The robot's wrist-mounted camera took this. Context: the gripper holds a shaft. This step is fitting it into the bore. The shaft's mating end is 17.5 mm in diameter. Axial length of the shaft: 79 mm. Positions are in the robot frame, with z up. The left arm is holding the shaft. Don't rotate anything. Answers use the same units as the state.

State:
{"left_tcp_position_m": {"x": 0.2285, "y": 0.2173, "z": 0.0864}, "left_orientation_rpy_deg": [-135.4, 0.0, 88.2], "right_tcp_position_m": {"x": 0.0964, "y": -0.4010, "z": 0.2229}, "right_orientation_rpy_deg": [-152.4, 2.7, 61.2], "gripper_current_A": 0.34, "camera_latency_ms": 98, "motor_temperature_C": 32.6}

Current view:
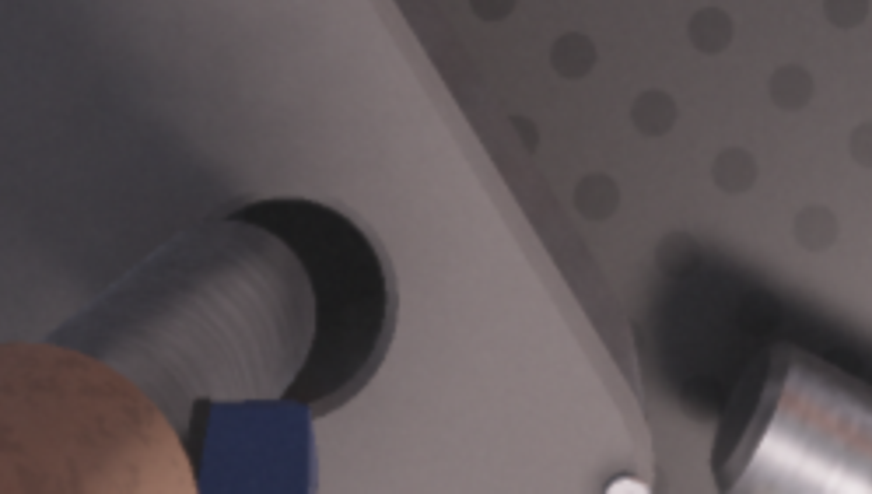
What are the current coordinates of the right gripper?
{"x": 0.0964, "y": -0.4010, "z": 0.2229}

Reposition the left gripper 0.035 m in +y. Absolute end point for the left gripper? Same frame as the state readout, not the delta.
{"x": 0.2285, "y": 0.2523, "z": 0.0864}
